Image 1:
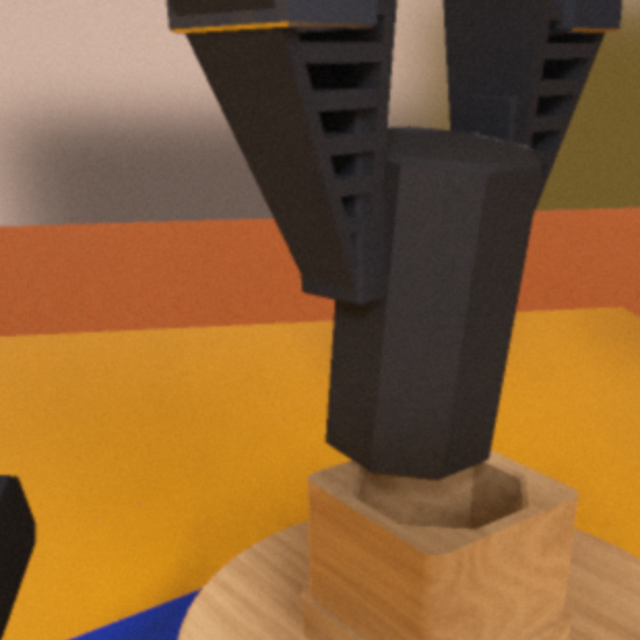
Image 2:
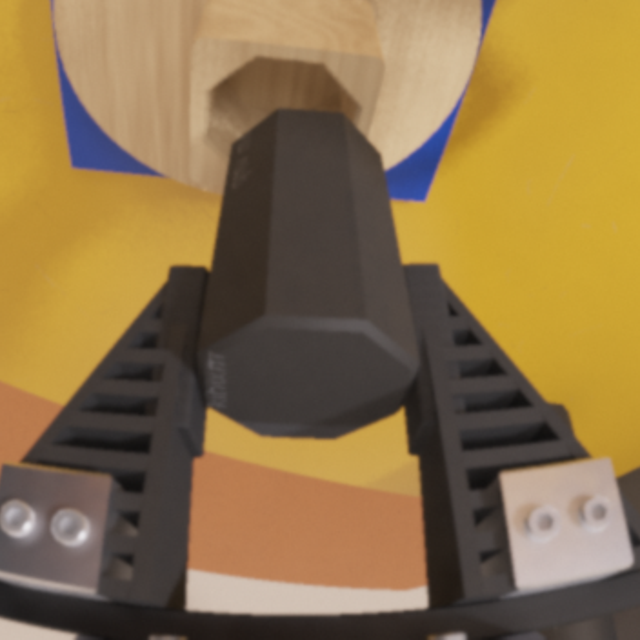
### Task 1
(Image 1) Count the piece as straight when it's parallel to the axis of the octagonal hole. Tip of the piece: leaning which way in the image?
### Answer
Left

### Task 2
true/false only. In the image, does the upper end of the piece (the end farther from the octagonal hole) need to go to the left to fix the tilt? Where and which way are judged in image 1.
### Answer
true

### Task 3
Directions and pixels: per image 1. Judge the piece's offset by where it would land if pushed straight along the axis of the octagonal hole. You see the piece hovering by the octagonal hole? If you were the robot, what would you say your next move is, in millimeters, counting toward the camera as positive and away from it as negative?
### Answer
-1.1 mm

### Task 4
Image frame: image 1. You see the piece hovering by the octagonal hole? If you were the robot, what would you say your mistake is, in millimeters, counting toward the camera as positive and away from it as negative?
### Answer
+1.1 mm

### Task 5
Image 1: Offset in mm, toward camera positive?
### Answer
1.1 mm

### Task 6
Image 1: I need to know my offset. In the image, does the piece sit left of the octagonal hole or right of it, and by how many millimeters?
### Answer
Left of it, 7.6 mm

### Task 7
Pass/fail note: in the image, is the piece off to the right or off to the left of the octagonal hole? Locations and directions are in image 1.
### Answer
Off to the left

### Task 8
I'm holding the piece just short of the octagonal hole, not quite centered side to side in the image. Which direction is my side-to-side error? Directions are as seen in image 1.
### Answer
Leftward.

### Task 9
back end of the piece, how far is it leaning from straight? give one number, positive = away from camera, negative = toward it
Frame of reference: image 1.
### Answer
-4°

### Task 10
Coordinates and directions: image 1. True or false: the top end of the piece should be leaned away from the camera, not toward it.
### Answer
True
